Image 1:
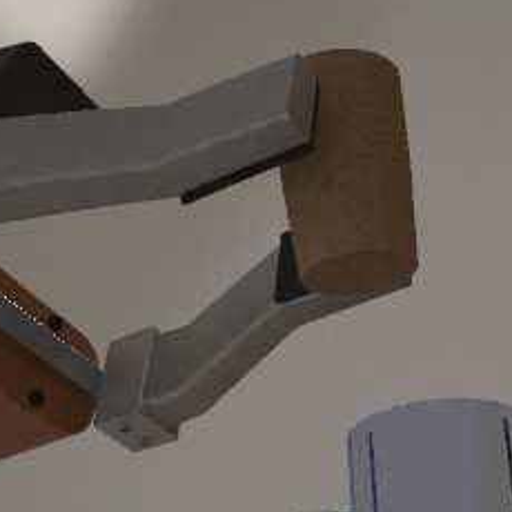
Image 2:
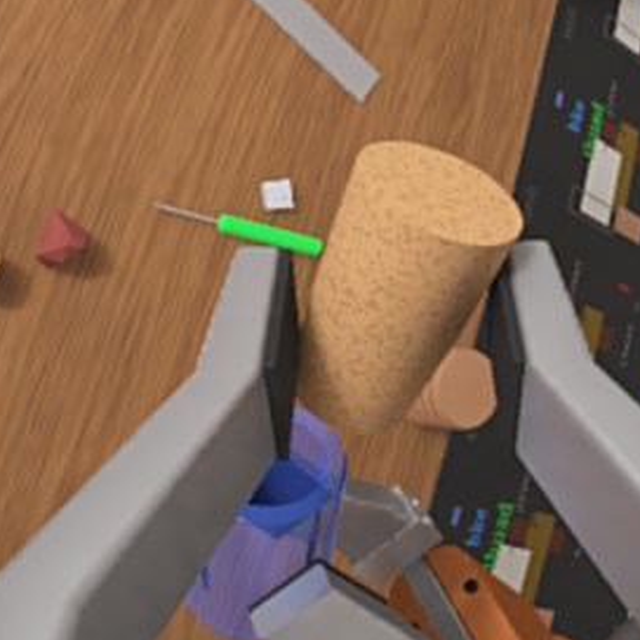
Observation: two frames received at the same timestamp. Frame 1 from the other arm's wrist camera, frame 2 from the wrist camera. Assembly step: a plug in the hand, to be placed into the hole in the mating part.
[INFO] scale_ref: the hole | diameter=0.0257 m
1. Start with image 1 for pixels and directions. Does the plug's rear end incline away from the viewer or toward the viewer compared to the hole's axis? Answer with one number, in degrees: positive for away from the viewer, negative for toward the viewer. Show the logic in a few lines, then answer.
Leading end at (359, 273)
30 mm back along its center line: (341, 137)
If it were straight, that would be at (353, 151)
The difference has a component of 18.2 px toward the viewer
At about 3.16 px/mm, that's 18.2 / 3.16 = 5.8 mm
Its rear end leans asin(5.8 / 30) = 11° that way, so its leading end points away from the viewer
Answer: -11

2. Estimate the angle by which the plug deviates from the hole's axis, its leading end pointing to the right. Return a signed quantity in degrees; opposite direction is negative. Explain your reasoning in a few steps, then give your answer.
Leading end at (359, 273)
30 mm back along its center line: (341, 137)
If it were straight, that would be at (353, 151)
The difference has a component of 10.1 px to the left
At about 4.96 px/mm, that's 10.1 / 4.96 = 2.0 mm
Its rear end leans asin(2.0 / 30) = 4° that way, so its leading end points to the right
Answer: 4

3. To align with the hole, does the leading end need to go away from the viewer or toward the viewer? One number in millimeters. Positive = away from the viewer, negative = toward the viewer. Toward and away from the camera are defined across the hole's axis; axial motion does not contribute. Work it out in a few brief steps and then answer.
Image 1: leading end at (359, 273), hole at (438, 433)
Image 2: leading end at (349, 387), hole at (265, 457)
Let g be the gap along the axis, d the offset away from image 1's camera, and s the offset to the right in image 1
s ≈ -12.3 mm
In image 1 it looks 31.2 mm out along the axis: 0.94 g - 0.35 d - 0.01 s = 31.2
In image 2 it looks 13.6 mm across the axis (right is positive): -0.93 d - 0.36 s = 13.6
Solving: g = 29.4 mm, d = -9.9 mm
Answer: 9.9
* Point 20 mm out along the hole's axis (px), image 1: (429, 336)
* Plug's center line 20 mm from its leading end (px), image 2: (389, 302)
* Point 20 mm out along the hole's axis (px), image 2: (271, 387)
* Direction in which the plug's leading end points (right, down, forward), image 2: [-0.35, 0.82, 0.46]
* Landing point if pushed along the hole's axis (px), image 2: (331, 493)
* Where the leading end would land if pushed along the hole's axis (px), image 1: (368, 419)
